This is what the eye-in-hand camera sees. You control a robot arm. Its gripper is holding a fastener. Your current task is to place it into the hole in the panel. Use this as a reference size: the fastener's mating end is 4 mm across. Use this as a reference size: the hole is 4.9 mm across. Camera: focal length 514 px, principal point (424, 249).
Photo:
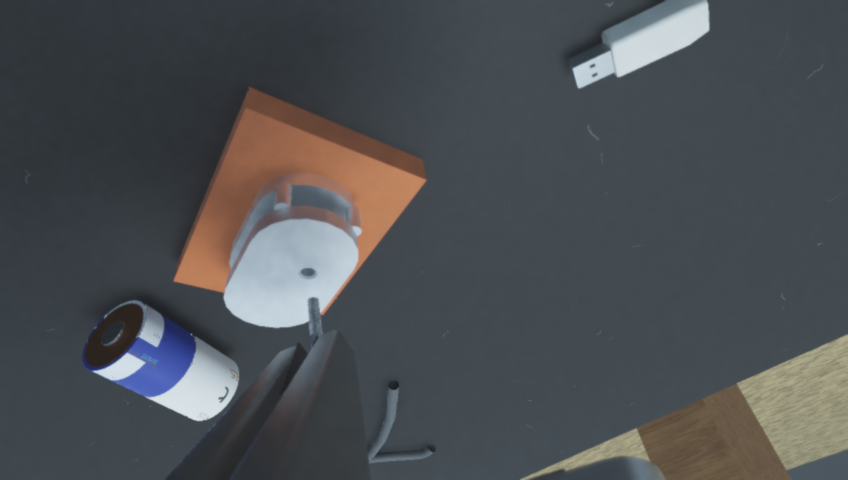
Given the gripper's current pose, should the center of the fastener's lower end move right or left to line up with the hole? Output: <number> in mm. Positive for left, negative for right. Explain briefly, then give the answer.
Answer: Leading end at (313, 299), hole at (308, 273)
Gap along the axis ≈ 9.0 mm
Pushed straight in, it lands at (313, 278)
Its miss has a component of 5.6 px right
Scale that way ≈ 2.94 px/mm
Offset = 5.6 / 2.94 = 1.9 mm
Final answer: 1.9
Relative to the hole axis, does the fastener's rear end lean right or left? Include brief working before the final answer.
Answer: Leading end at (313, 299)
10 mm back along its center line: (315, 325)
If it were straight, that would be at (312, 324)
The difference has a component of 2.9 px right
At about 3.12 px/mm, that's 2.9 / 3.12 = 0.9 mm
Its rear end leans asin(0.9 / 10) = 5° that way, so its leading end points left
Final answer: right
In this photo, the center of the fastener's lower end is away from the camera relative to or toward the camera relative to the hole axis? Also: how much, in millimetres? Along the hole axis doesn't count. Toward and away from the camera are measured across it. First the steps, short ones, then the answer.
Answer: Leading end at (313, 299), hole at (308, 273)
Gap along the axis ≈ 9.0 mm
Pushed straight in, it lands at (313, 278)
Its miss has a component of 5.0 px away from the camera
Scale that way ≈ 1.81 px/mm
Offset = 5.0 / 1.81 = 2.8 mm
Final answer: away, 2.8 mm
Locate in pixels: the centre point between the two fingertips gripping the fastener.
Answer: (317, 352)
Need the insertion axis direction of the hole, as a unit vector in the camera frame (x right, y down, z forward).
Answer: [-0.12, -0.74, 0.66]
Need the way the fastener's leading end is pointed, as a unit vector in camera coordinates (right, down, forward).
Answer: [-0.20, -0.79, 0.58]
